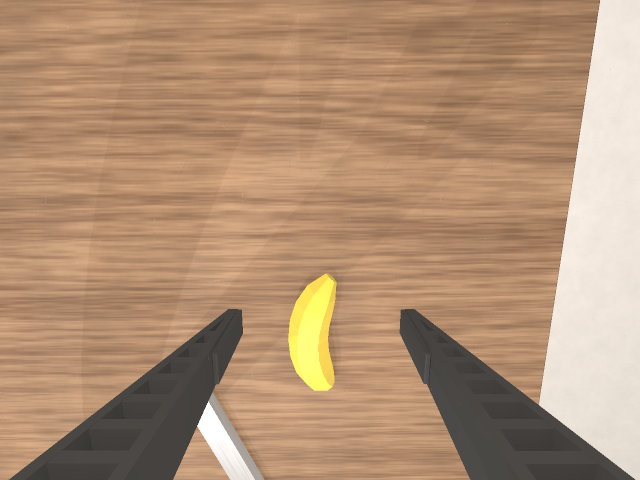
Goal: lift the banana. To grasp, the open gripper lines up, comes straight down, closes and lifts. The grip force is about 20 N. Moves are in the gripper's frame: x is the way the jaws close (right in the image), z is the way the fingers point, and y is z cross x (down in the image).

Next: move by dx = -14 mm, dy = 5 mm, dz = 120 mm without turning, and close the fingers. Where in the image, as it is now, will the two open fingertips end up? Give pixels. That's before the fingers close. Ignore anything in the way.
(258, 262) and (349, 262)

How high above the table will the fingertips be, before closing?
12 mm

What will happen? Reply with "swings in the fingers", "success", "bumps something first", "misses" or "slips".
misses

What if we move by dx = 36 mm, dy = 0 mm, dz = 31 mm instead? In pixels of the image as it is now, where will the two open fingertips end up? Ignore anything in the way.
(316, 297) and (448, 297)

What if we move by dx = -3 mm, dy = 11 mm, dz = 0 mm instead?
(237, 341) and (392, 341)
